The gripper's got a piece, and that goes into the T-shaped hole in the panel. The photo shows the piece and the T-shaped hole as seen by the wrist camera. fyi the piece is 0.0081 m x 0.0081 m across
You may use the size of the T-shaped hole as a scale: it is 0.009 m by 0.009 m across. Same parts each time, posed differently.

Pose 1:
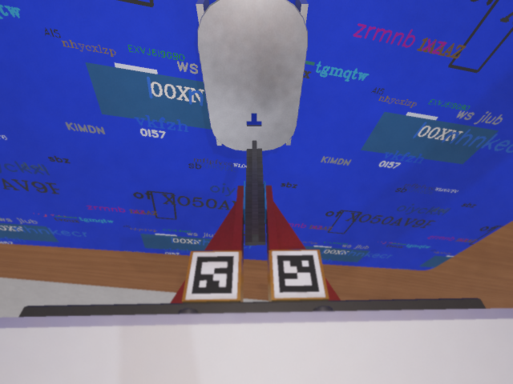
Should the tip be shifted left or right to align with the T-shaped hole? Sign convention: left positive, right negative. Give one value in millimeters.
0.0
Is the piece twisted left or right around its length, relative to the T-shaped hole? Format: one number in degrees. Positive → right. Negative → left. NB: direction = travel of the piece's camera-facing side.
0.0

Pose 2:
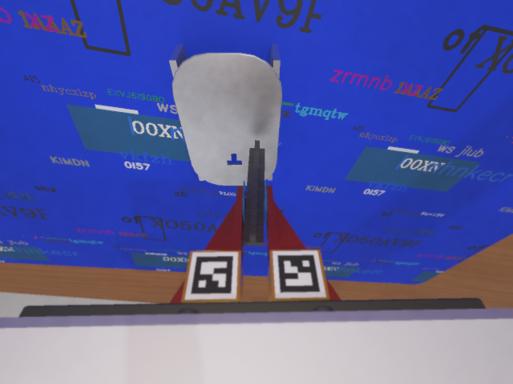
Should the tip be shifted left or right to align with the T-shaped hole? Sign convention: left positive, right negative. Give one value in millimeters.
12.7
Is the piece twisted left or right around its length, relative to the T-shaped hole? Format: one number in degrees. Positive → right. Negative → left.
0.0

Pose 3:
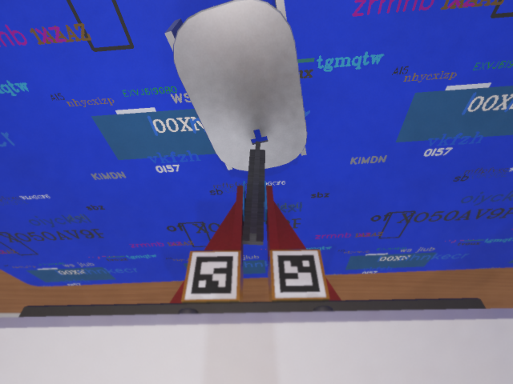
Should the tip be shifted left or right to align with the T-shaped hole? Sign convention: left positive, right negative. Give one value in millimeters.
-0.3
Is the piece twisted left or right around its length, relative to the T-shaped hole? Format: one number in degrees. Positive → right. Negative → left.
16.7

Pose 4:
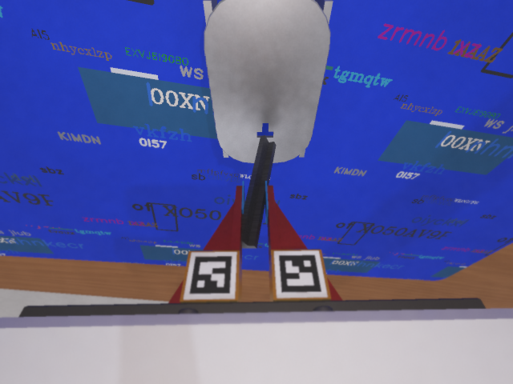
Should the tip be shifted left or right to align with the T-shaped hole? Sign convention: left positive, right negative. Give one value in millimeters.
0.0
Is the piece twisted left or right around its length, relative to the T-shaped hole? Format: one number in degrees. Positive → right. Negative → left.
-23.9

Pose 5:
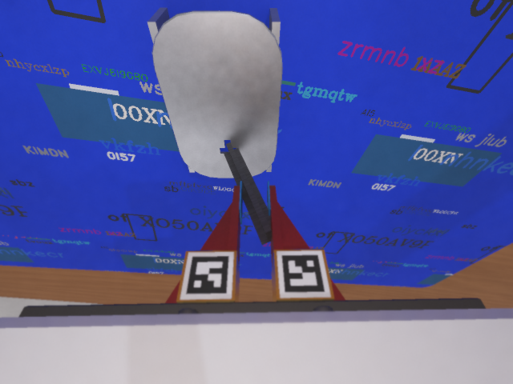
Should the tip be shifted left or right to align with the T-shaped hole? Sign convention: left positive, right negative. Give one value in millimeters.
1.3
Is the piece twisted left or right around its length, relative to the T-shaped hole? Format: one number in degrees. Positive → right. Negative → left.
-11.3

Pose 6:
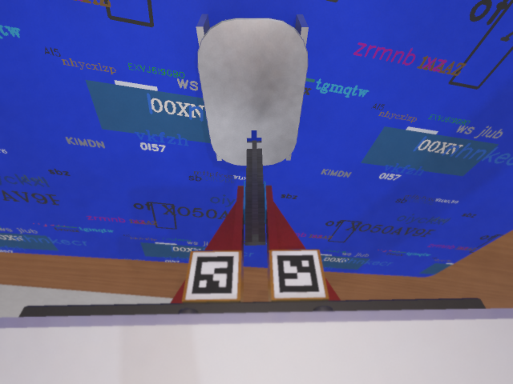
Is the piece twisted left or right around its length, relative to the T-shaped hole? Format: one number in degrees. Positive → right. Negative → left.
0.0

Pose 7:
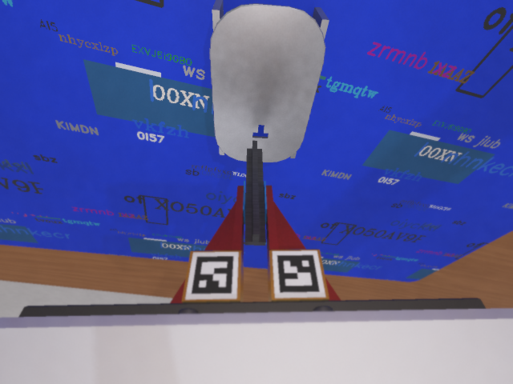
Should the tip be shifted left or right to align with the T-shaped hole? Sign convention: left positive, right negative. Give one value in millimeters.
-3.6
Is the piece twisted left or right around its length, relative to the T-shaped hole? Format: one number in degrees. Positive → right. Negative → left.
-1.4

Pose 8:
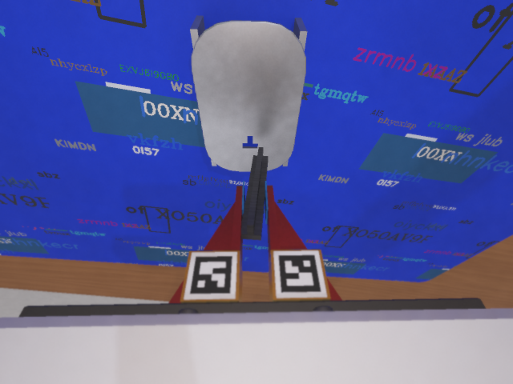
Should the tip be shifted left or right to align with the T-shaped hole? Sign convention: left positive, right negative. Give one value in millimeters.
5.9
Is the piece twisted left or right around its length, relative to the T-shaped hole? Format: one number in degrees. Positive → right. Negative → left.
-1.0
